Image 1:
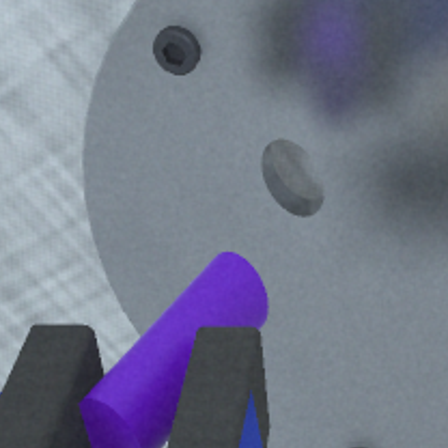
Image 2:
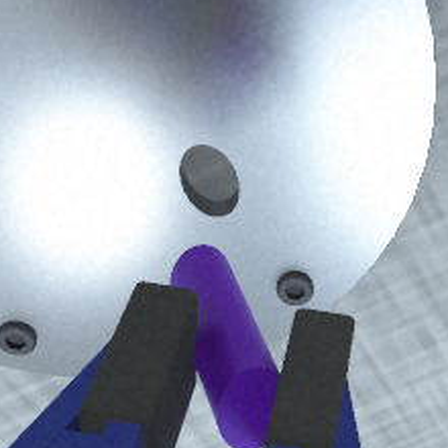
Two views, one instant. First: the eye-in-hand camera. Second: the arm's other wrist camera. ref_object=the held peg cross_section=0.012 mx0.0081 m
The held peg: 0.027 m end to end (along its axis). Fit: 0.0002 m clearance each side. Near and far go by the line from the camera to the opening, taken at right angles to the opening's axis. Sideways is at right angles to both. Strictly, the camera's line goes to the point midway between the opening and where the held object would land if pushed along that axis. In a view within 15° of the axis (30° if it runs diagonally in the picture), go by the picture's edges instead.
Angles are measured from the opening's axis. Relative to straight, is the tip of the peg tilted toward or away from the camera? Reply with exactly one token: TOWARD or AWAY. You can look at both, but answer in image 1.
TOWARD
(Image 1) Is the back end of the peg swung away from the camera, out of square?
Yes
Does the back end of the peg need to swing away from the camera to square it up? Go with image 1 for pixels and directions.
No
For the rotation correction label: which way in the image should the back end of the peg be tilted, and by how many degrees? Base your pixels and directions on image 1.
Right, 11.7°
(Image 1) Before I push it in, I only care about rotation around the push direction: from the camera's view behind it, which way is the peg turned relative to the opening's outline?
Clockwise
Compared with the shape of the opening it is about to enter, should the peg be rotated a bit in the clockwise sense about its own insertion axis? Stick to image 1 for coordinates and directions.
No
